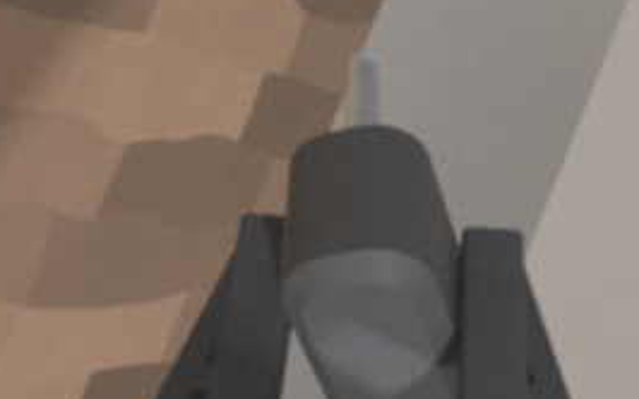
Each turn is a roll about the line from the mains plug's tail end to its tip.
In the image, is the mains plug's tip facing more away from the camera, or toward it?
Away

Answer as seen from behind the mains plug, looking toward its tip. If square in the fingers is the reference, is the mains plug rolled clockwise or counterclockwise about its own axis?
Counterclockwise
